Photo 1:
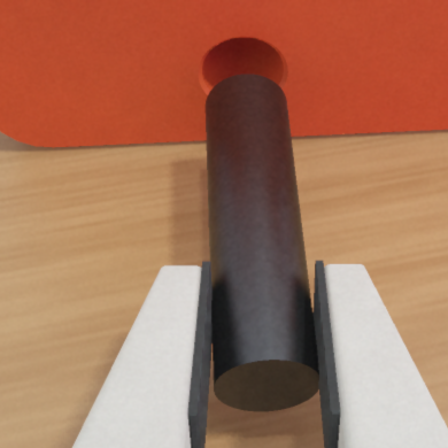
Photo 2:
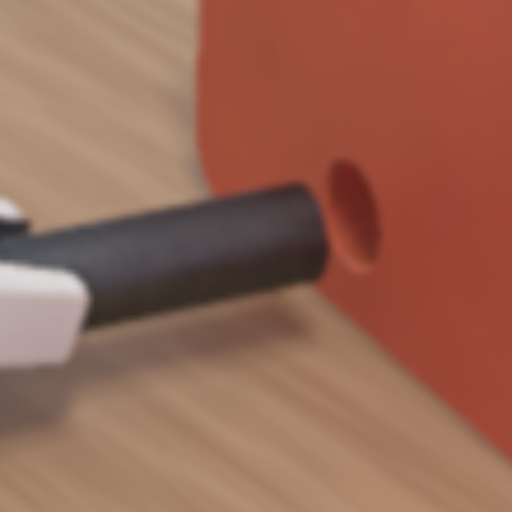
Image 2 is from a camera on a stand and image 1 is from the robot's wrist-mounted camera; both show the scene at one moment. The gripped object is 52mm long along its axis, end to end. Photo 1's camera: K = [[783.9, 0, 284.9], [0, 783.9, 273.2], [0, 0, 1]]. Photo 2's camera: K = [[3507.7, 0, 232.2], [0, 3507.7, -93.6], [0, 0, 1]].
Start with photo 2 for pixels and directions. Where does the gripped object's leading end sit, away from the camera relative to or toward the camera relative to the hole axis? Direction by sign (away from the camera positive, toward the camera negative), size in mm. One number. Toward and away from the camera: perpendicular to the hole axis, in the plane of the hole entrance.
0
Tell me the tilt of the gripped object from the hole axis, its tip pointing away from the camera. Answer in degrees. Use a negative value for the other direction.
0
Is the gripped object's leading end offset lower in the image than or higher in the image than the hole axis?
lower
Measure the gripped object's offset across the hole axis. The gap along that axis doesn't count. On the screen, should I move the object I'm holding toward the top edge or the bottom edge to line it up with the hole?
top
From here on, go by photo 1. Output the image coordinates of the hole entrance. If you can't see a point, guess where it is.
(243, 74)
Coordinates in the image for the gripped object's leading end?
(246, 106)
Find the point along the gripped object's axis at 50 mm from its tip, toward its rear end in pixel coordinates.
(266, 375)
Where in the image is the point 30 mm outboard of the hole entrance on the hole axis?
(253, 209)
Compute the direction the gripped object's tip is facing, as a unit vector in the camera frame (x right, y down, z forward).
[-0.08, -0.80, 0.59]
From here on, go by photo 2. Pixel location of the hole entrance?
(351, 215)
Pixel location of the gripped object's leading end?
(304, 232)
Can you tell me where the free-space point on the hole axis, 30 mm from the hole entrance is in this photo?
(144, 258)
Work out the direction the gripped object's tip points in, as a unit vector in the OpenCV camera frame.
[0.88, -0.14, 0.45]
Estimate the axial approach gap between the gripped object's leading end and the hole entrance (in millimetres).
7 mm
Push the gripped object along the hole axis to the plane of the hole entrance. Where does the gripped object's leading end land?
(351, 222)
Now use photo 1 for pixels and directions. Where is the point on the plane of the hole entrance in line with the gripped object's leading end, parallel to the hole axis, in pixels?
(244, 78)
